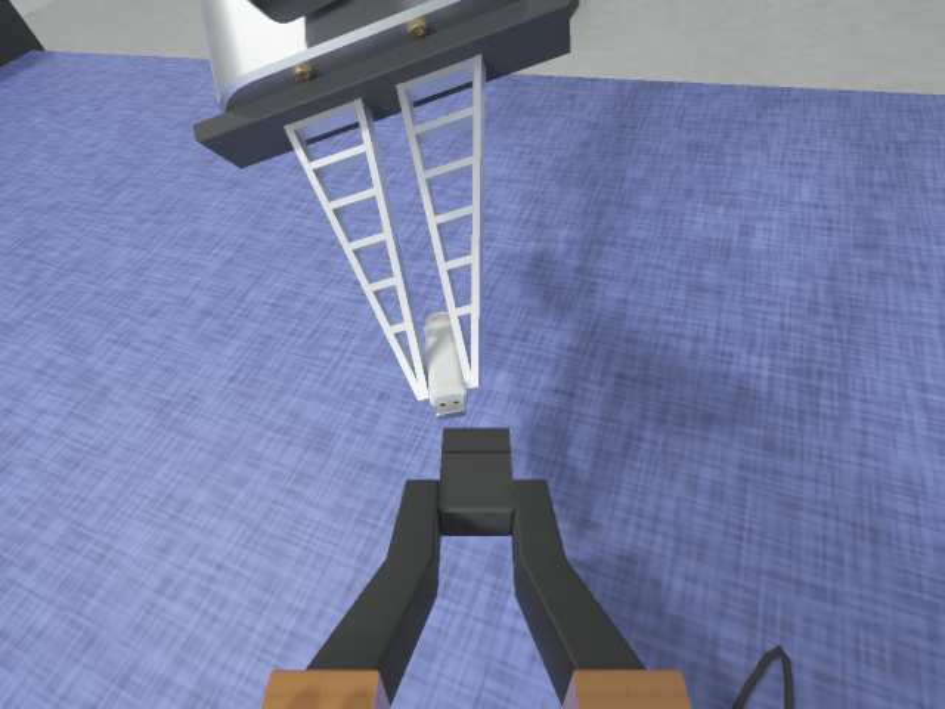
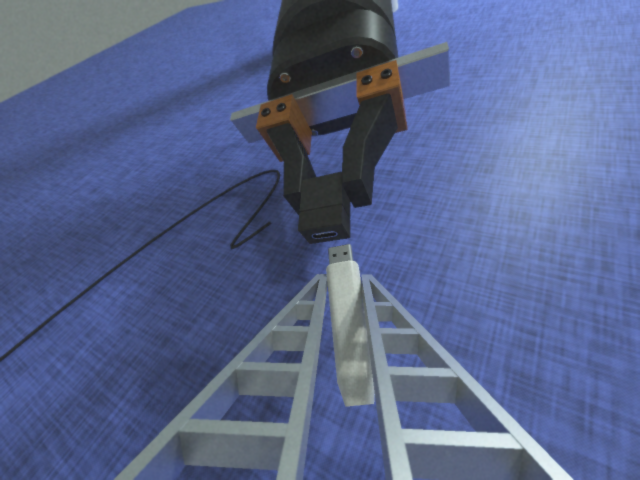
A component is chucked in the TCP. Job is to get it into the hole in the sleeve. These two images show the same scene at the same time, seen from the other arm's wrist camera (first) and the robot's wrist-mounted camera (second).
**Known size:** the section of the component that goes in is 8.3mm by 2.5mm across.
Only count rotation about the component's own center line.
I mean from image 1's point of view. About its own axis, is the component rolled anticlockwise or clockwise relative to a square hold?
clockwise
